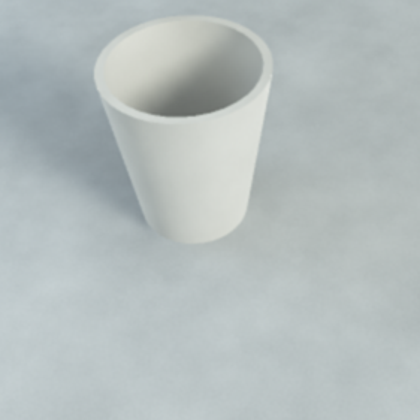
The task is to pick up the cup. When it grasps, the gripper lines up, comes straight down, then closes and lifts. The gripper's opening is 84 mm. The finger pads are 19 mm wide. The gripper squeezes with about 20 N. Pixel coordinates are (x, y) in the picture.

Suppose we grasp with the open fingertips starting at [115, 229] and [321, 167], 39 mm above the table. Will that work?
No
